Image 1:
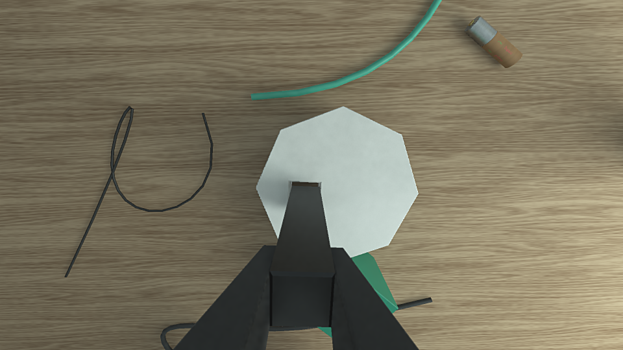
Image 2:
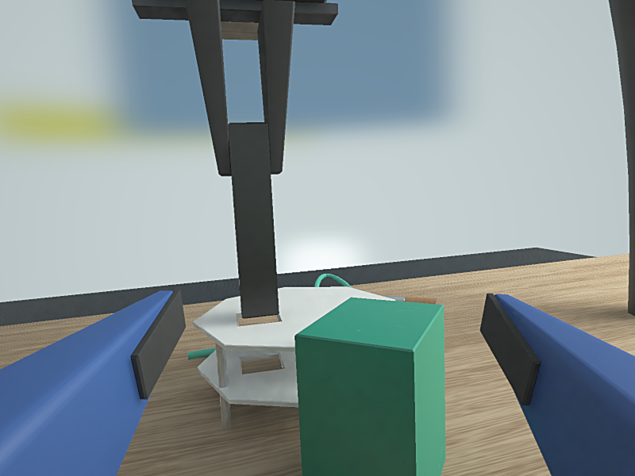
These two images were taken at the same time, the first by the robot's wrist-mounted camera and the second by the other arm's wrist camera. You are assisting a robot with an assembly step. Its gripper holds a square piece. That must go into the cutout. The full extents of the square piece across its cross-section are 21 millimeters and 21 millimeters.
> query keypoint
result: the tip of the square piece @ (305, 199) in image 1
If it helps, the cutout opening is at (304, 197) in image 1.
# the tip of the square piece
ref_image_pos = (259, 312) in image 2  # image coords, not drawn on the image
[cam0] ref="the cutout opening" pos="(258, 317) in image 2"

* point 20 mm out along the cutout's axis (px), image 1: (303, 205)
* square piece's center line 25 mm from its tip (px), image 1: (304, 211)
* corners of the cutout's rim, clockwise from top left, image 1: (289, 181), (320, 183), (318, 211), (288, 210)
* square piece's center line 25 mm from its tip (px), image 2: (256, 270)
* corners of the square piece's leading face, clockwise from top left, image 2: (242, 309), (273, 306), (277, 315), (243, 318)
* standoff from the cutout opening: 3.3 mm
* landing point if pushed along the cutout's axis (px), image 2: (259, 317)
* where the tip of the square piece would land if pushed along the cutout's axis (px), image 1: (305, 197)
